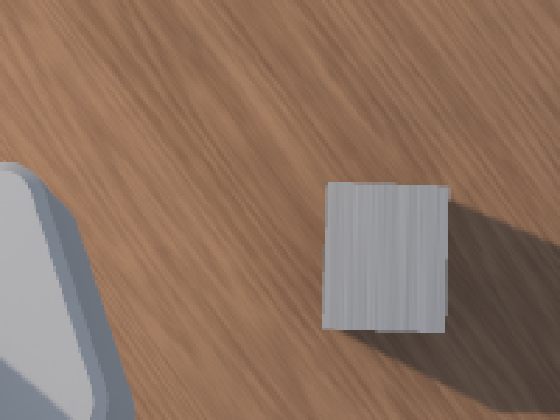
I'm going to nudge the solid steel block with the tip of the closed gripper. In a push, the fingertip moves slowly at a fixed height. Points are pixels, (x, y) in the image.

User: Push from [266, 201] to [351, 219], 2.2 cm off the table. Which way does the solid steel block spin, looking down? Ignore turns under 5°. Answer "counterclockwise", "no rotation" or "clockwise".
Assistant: clockwise

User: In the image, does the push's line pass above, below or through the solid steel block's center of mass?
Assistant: Above it

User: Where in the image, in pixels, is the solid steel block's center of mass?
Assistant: [382, 257]

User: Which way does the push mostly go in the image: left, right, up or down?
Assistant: right
